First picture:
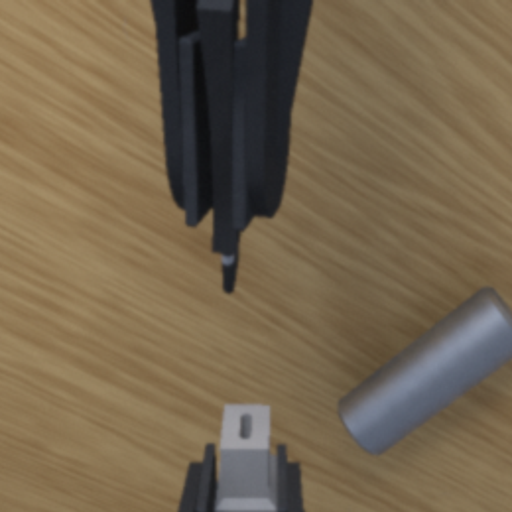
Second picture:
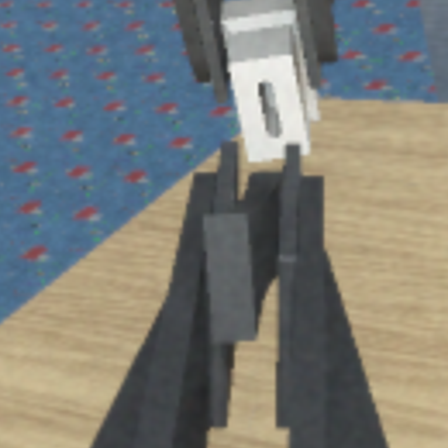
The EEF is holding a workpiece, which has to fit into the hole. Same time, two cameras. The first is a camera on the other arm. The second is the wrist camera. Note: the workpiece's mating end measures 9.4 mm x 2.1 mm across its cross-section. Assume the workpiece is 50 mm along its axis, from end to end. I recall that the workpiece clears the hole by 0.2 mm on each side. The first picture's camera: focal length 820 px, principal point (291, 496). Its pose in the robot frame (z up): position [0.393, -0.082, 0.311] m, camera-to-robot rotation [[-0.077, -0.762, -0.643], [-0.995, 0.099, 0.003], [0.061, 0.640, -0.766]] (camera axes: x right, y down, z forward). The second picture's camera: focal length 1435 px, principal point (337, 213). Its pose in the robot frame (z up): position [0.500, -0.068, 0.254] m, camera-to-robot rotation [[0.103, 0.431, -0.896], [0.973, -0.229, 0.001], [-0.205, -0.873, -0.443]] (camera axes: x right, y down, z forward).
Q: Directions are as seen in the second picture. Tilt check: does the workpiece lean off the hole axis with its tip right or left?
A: right

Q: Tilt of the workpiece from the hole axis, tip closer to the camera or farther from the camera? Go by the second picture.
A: farther

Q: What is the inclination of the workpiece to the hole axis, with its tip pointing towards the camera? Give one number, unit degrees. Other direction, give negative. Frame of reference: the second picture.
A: -22

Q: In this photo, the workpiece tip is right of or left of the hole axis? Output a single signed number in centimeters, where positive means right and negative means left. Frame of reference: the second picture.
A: 0.2

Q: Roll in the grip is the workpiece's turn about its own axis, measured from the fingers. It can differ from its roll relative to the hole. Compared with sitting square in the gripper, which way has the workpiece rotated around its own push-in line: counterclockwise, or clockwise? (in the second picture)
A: It has rotated counterclockwise, by 5 degrees.

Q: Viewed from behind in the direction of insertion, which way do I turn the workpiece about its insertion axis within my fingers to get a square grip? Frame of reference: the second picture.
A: Clockwise

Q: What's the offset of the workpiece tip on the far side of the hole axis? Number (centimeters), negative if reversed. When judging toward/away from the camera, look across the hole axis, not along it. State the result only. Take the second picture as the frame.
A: -0.1
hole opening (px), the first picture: (245, 426)
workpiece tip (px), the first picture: (231, 275)
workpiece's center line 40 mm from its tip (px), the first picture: (222, 61)
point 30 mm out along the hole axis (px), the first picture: (242, 285)
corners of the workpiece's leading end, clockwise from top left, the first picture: (228, 258), (239, 259), (233, 294), (222, 293)
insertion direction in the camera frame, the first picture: [-0.01, 0.80, 0.60]
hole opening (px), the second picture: (269, 109)
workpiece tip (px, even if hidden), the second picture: (279, 209)
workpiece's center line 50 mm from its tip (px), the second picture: (230, 277)
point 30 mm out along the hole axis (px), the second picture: (266, 206)
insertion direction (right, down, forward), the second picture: [-0.02, -0.50, 0.87]
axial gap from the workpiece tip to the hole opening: 3.2 cm
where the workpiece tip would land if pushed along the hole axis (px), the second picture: (281, 105)
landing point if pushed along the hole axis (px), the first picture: (236, 427)
